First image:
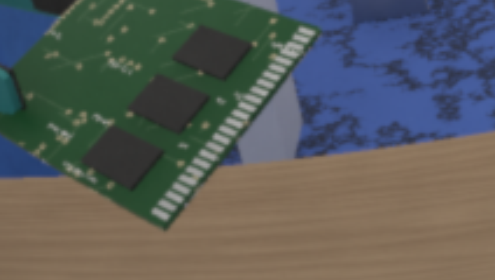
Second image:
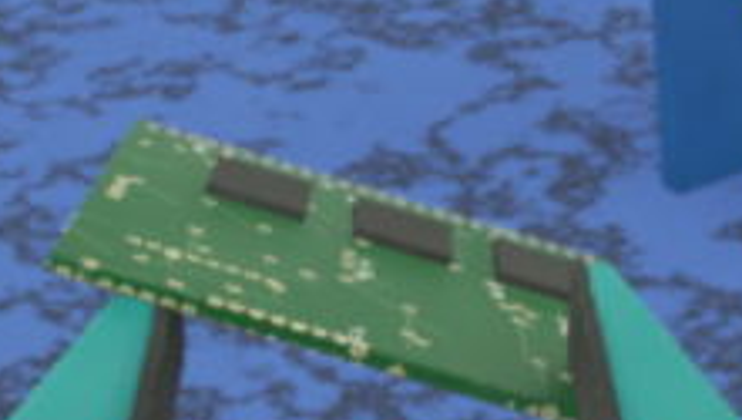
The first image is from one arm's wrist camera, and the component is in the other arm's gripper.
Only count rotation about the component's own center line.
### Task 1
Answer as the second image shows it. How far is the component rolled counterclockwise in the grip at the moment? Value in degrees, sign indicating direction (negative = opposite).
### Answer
-17.0
